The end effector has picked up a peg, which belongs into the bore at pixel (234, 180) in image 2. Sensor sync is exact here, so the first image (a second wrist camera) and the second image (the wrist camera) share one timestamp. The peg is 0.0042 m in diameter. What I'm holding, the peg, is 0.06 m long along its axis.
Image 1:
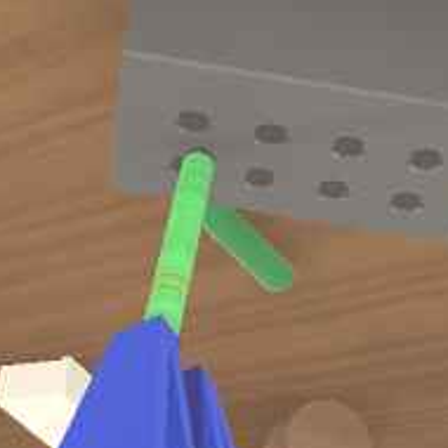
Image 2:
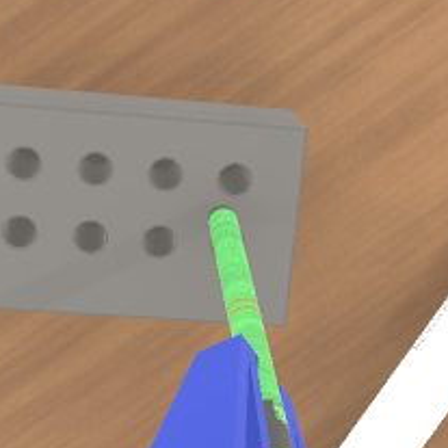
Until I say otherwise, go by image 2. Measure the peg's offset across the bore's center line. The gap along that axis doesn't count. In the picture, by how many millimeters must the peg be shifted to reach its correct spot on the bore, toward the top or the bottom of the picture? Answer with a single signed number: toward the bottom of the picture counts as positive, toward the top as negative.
-5 mm
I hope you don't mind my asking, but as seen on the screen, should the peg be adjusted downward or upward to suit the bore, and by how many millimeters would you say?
Upward, 5 mm
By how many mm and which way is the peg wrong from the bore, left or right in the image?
2 mm left
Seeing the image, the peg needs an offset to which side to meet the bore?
The right
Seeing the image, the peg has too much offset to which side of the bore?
The left
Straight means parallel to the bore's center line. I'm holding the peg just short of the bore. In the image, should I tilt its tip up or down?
Down
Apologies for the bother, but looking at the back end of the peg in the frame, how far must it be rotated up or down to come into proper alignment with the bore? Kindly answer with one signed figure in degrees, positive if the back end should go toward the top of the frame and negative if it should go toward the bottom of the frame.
+16.3°
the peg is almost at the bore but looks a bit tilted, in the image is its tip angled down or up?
its tip is angled up.
